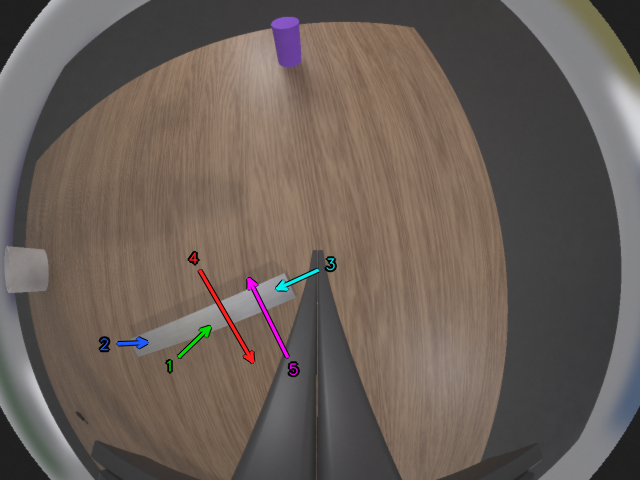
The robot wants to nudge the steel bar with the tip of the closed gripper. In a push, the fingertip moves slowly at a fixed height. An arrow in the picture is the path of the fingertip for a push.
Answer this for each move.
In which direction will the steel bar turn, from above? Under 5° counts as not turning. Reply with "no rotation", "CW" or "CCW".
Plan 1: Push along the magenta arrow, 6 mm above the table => CCW
